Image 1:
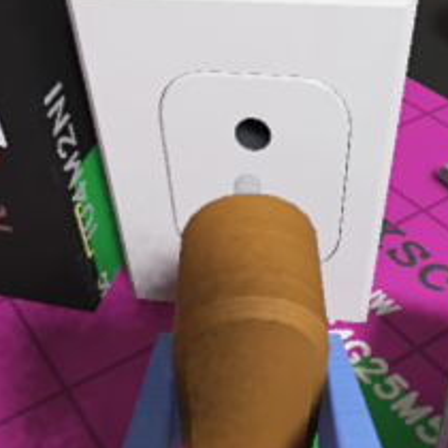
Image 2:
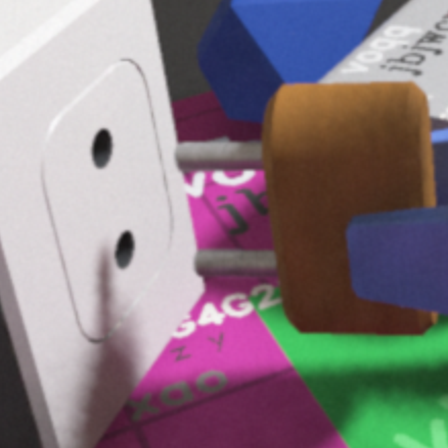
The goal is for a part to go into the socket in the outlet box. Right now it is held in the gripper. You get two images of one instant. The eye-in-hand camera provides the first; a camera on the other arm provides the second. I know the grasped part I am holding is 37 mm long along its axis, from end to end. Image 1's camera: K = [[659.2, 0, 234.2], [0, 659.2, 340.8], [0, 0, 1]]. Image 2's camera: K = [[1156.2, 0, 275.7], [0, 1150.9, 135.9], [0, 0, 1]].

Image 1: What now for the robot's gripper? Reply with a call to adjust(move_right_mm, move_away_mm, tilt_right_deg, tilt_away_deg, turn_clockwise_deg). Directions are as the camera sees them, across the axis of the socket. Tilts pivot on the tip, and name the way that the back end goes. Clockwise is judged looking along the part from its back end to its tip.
adjust(-1.0, -0.8, -11, 3, -2)
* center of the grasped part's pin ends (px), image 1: (246, 230)
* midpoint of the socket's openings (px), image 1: (254, 181)
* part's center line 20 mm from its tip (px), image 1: (247, 317)
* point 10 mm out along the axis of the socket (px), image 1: (244, 216)
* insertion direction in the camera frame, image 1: [0.19, -0.75, 0.63]
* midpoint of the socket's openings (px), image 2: (113, 200)
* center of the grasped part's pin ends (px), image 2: (187, 211)
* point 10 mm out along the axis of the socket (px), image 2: (170, 207)
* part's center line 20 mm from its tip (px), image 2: (314, 211)
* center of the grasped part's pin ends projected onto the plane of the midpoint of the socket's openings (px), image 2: (117, 203)
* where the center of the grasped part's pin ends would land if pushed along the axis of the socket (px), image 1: (258, 186)
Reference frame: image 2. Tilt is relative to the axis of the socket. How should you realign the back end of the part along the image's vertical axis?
Tilt it down
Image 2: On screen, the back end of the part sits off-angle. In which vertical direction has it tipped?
Up
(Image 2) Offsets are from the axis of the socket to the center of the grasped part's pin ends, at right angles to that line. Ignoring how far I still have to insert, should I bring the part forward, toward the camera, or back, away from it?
I should bring it forward.
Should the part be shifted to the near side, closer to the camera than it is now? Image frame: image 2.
Yes
